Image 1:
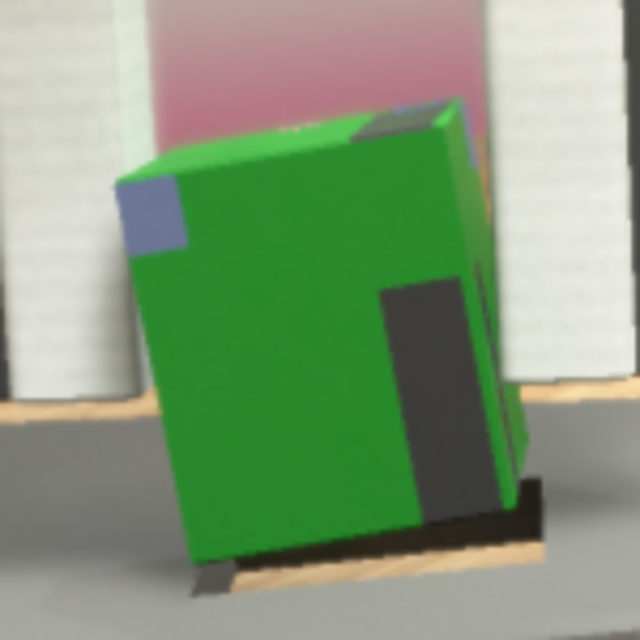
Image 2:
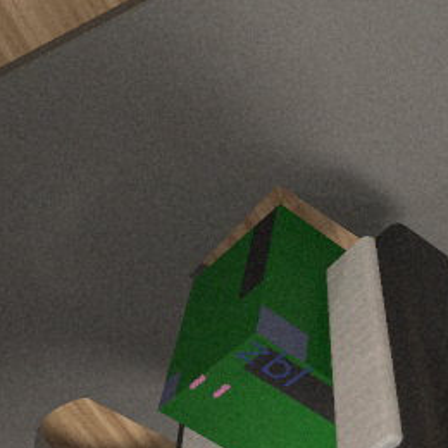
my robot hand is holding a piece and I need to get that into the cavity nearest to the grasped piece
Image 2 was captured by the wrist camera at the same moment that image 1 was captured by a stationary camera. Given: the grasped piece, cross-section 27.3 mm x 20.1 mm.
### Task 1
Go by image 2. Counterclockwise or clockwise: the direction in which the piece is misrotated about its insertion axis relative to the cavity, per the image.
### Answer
clockwise

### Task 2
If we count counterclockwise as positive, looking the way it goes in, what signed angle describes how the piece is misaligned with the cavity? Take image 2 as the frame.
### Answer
-1.7°

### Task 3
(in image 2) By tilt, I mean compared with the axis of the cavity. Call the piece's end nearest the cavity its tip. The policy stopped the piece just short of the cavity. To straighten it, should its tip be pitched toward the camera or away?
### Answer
Its tip should be pitched away from the camera.

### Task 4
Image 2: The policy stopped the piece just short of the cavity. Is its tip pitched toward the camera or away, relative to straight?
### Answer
Its tip is pitched toward the camera.

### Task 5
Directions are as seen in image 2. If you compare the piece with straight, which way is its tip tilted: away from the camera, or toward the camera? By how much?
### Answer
Toward the camera, 2.6 degrees

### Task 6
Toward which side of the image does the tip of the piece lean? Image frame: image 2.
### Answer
Right

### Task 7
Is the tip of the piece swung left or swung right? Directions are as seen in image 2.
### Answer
It's swung right.
